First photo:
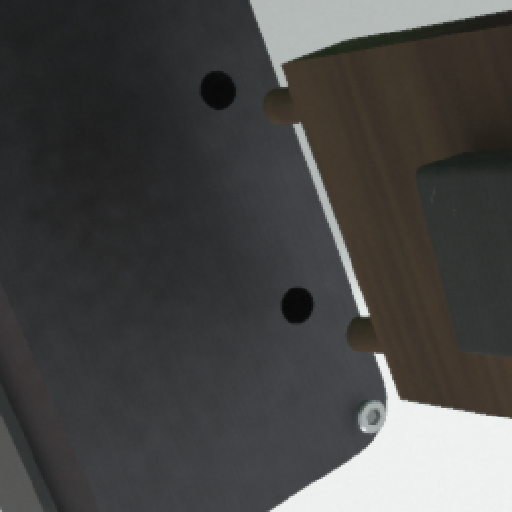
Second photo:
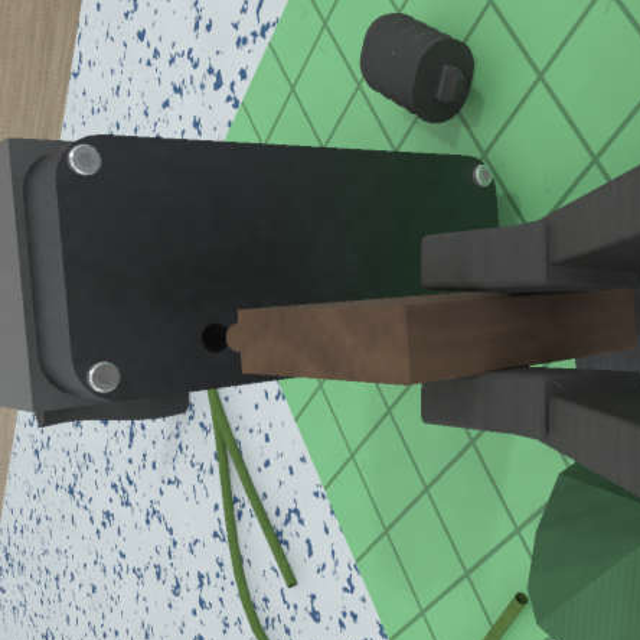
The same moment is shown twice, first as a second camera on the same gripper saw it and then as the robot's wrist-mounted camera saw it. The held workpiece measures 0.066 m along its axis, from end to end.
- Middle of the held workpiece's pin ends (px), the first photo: (319, 222)
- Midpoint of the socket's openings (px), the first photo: (258, 200)
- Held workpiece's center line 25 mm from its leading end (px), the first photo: (413, 223)
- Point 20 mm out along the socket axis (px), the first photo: (322, 200)
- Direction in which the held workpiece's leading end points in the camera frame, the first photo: [-0.70, 0.00, 0.72]
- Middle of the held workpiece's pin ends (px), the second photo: (321, 329)
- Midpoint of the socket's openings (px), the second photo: (294, 330)
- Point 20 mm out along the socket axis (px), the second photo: (342, 329)
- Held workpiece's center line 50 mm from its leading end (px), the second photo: (473, 329)
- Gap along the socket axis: 17.6 mm
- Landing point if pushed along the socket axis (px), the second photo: (280, 329)
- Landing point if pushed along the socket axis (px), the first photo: (263, 221)
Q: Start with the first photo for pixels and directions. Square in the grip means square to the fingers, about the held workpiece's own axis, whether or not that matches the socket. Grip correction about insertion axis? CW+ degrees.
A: +5°
